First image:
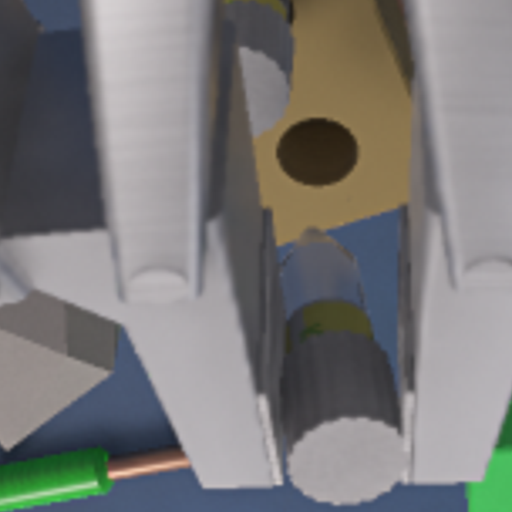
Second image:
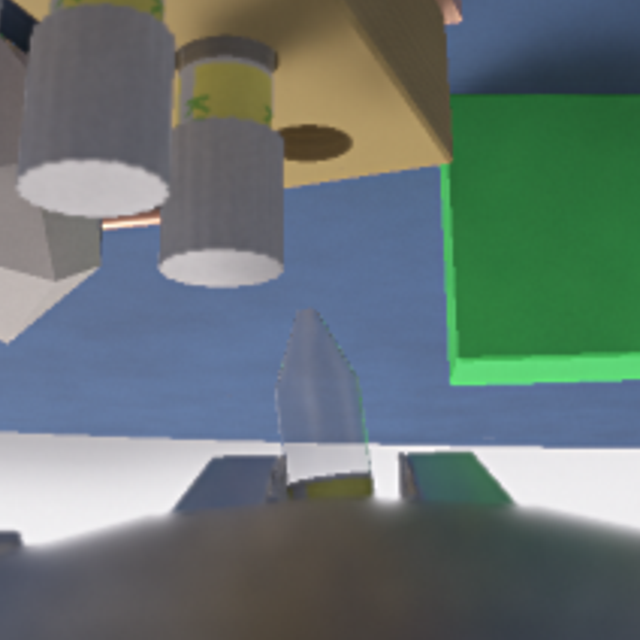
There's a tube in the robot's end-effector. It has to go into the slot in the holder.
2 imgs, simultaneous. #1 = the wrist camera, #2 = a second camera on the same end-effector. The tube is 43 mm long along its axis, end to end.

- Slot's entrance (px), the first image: (317, 152)
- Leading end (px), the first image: (311, 234)
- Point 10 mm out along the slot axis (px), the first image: (315, 188)
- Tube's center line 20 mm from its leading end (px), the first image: (326, 328)
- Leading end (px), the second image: (306, 311)
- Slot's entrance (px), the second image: (307, 144)
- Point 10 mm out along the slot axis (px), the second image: (308, 216)
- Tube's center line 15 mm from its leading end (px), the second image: (323, 431)
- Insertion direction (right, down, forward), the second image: [-0.03, -0.97, 0.22]
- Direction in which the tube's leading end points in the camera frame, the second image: [-0.14, -0.96, 0.22]
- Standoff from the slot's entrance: 22.7 mm
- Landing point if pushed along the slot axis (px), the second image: (305, 141)
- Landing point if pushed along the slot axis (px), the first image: (315, 147)
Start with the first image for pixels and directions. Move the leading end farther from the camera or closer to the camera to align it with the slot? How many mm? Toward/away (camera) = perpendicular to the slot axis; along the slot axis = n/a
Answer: 0.8 mm farther
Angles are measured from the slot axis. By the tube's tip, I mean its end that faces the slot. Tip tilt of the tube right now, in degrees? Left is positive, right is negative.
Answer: +7°
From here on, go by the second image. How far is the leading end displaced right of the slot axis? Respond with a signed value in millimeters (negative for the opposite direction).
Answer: -0.3
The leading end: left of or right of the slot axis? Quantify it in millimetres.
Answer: 0.3 mm left
